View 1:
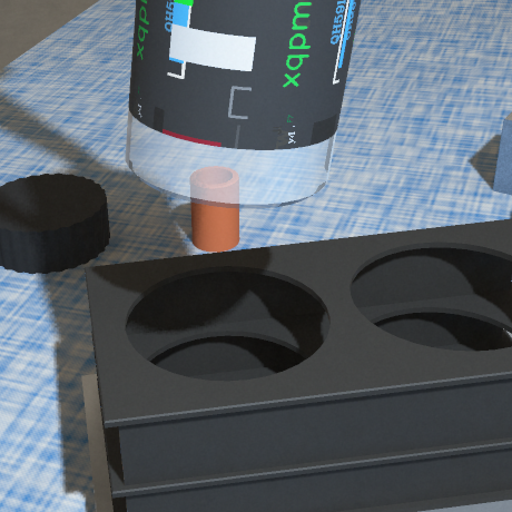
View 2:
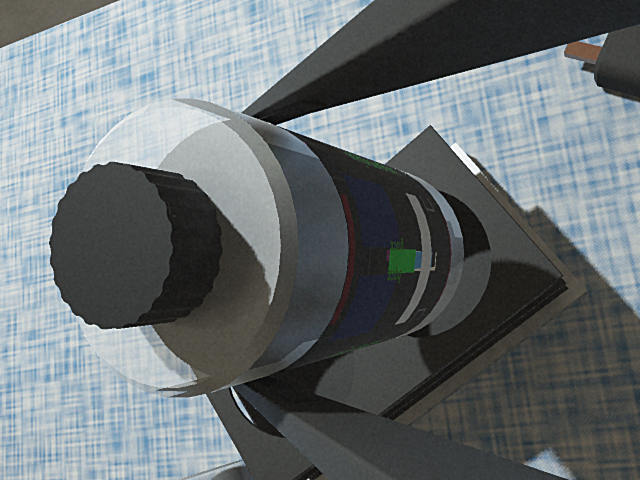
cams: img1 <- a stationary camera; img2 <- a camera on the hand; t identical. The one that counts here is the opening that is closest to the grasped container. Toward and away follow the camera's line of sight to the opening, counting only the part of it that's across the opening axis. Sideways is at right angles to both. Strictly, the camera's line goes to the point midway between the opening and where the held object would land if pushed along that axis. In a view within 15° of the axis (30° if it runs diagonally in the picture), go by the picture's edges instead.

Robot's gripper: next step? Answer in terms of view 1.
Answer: Tilt the grasped container's back end 7.7° left and 4.9° to the near side, pivoting on its leading end. Shift the grasped container 4 mm to the near side. Then guide it straight in.
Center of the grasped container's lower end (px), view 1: (225, 171)
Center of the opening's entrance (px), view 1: (226, 318)
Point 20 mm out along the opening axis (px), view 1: (225, 256)
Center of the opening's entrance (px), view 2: (413, 261)
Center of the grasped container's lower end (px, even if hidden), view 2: (383, 253)
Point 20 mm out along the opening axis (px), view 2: (398, 253)
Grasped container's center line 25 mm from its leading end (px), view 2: (349, 252)
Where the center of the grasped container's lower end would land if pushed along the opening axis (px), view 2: (417, 270)
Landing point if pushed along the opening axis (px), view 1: (227, 310)
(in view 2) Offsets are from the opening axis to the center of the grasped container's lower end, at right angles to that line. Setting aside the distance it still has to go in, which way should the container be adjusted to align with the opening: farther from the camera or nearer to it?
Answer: Farther
